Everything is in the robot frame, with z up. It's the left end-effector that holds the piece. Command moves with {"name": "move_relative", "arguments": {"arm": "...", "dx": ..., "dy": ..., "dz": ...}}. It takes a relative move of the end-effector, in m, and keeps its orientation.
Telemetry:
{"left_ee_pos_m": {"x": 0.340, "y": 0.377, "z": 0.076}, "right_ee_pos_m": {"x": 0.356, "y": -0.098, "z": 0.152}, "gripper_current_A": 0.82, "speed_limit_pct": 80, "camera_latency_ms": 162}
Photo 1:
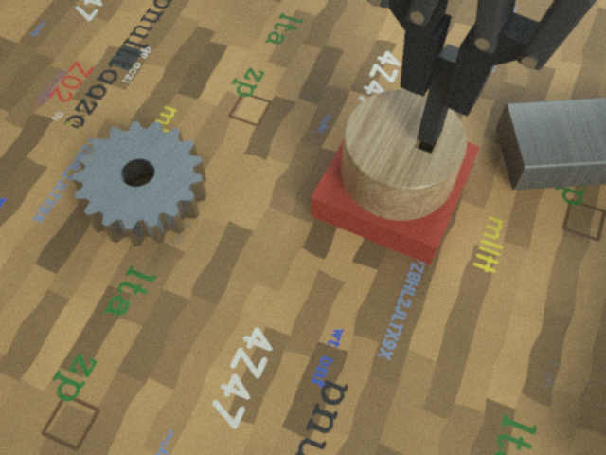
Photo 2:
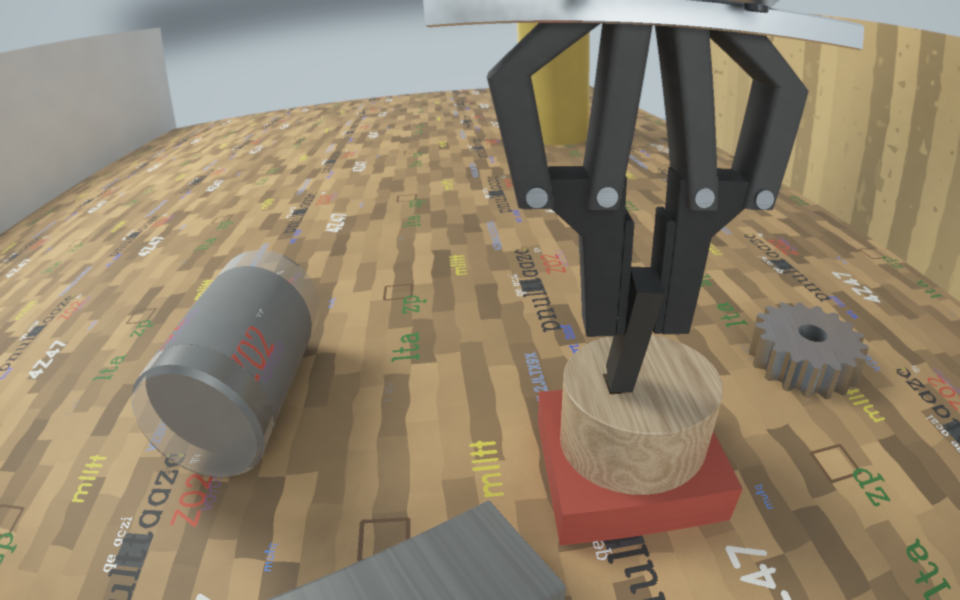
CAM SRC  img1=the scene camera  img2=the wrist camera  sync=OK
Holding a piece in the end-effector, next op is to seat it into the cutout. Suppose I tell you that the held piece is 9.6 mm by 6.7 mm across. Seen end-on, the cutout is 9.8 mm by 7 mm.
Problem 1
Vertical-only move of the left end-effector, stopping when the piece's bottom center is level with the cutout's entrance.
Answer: {"name": "move_relative", "arguments": {"arm": "left", "dx": 0.000, "dy": 0.000, "dz": -0.002}}
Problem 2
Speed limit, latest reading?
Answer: 80%
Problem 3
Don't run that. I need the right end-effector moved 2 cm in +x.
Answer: {"name": "move_relative", "arguments": {"arm": "right", "dx": 0.020, "dy": 0.000, "dz": 0.000}}
